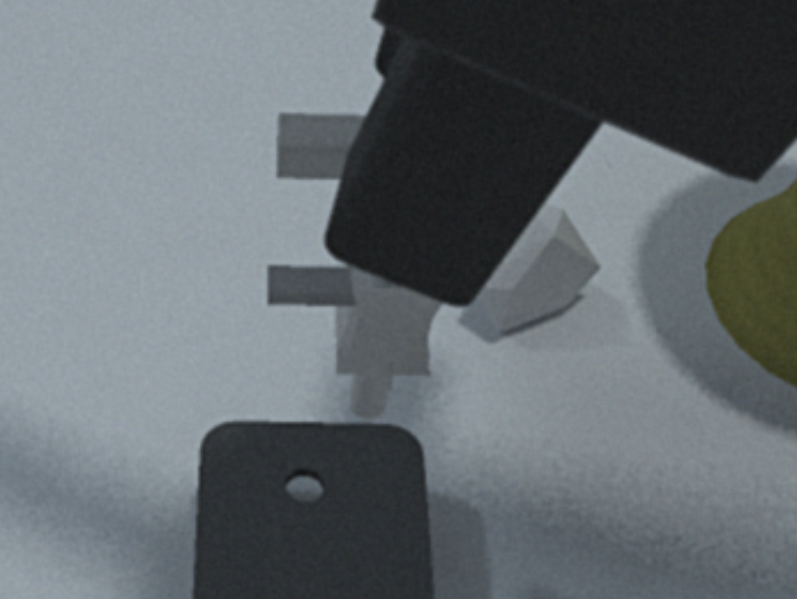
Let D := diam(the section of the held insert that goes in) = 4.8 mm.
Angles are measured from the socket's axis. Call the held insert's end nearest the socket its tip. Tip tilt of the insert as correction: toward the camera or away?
As correction, the tip should be tilted 6° toward the camera.
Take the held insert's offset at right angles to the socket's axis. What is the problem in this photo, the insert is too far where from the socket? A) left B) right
B
